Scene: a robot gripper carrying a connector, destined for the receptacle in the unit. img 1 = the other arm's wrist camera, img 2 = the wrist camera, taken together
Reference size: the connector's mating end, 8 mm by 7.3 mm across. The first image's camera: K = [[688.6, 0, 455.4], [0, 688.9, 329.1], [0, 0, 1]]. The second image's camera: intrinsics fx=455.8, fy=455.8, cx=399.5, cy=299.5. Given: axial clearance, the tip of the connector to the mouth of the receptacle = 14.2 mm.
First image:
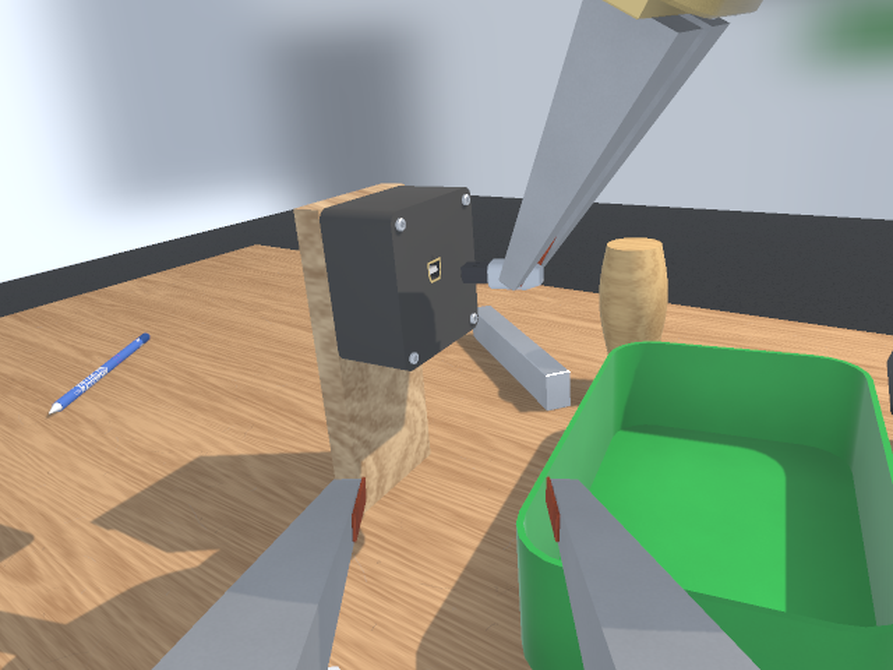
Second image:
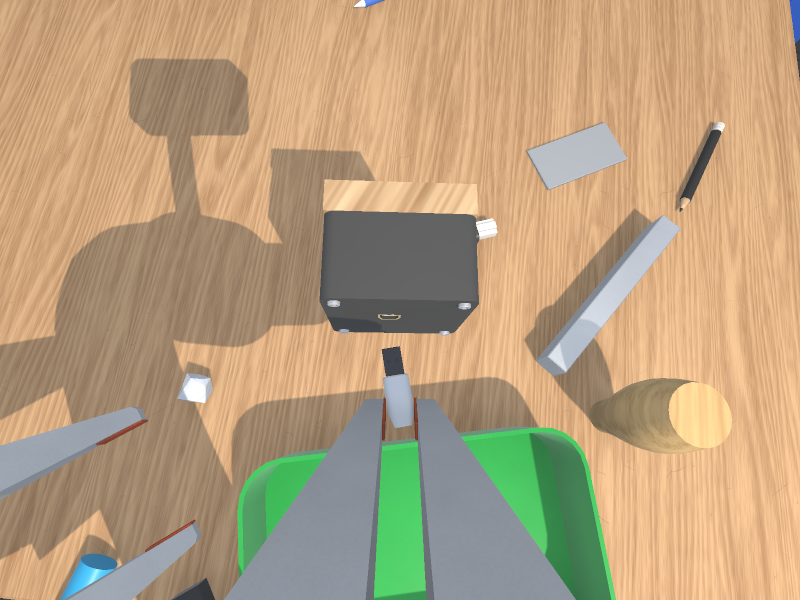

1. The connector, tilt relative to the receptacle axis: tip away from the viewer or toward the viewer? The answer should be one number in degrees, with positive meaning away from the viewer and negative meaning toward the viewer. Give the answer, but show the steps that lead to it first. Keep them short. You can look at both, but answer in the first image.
If it were straight, the connector would be seen about 60° from end-on
It's seen about 70° from end-on
Its rear end leans 70 - 60 = 10° away from the viewer, so its tip points toward the viewer
Answer: -10

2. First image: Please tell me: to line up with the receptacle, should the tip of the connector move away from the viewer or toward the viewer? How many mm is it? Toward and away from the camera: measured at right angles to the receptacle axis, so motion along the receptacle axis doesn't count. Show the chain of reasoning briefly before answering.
The first image: tip at (464, 272), receptacle at (434, 270)
The second image: tip at (390, 348), receptacle at (389, 317)
Let g be the gap along the axis, d the offset away from the first image's camera, and s the offset downward in the first image
s ≈ -0.4 mm
In the first image it looks 12.5 mm out along the axis: 0.85 g + 0.53 d = 12.5
In the second image it looks 0.9 mm across the axis (right is positive): 0.94 d - 0.34 s = 0.9
Solving: g = 14.2 mm, d = 0.8 mm
Answer: 0.8 mm toward

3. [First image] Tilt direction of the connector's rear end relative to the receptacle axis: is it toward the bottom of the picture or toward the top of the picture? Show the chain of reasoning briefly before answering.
Tip at (464, 272)
30 mm back along its center line: (533, 275)
If it were straight, that would be at (529, 278)
The difference has a component of 4.1 px toward the top of the picture
At about 2.5 px/mm, that's 4.1 / 2.5 = 1.6 mm
Its rear end leans asin(1.6 / 30) = 3° that way, so its tip points toward the bottom of the picture
Answer: up
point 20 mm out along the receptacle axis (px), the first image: (475, 274)
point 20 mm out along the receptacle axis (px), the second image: (388, 362)
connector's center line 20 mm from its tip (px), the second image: (398, 394)
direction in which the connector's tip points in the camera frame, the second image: [-0.16, -0.96, 0.25]
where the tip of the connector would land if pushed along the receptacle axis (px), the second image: (391, 317)
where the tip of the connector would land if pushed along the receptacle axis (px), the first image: (435, 269)
